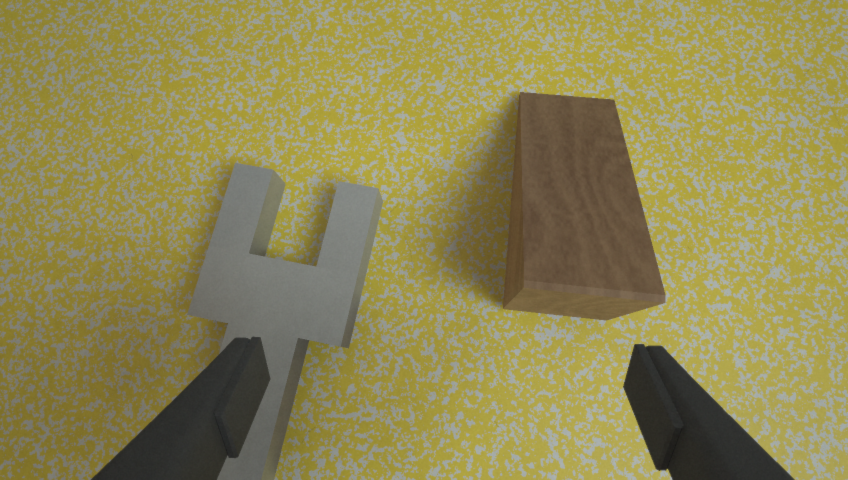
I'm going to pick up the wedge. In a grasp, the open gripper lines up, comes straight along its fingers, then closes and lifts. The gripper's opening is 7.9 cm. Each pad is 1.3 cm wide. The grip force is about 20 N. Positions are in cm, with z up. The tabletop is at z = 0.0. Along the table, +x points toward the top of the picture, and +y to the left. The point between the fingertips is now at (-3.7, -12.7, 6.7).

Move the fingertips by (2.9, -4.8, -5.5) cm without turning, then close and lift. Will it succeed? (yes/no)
yes

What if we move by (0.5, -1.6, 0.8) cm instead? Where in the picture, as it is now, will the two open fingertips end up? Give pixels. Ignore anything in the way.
(330, 330) and (719, 337)

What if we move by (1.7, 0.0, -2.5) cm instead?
(302, 298) and (588, 303)
